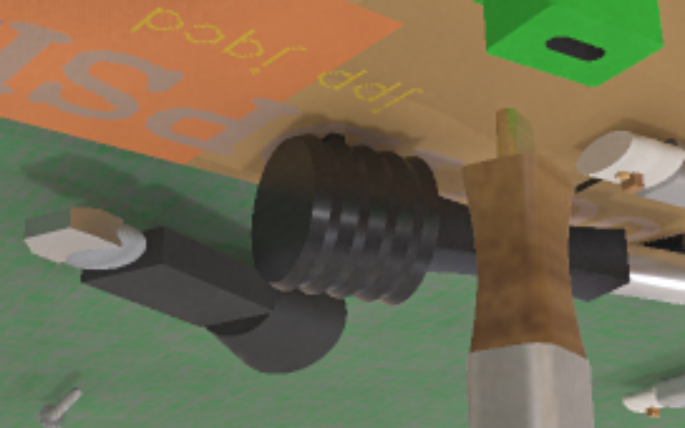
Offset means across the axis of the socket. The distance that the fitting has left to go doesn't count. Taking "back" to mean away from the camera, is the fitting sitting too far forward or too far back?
too far back
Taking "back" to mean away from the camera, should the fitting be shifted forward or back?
forward
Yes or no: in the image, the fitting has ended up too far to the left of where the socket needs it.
Yes
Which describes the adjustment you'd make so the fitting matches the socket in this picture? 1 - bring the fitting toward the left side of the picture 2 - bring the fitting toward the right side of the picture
2
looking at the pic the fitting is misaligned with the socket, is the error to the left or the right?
to the left
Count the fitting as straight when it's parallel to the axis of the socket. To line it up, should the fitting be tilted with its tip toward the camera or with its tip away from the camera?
Tilt it 3° with its tip away from the camera.
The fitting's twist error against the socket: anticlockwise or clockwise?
The twist error is clockwise.
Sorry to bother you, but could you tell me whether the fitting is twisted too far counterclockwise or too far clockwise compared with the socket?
Clockwise
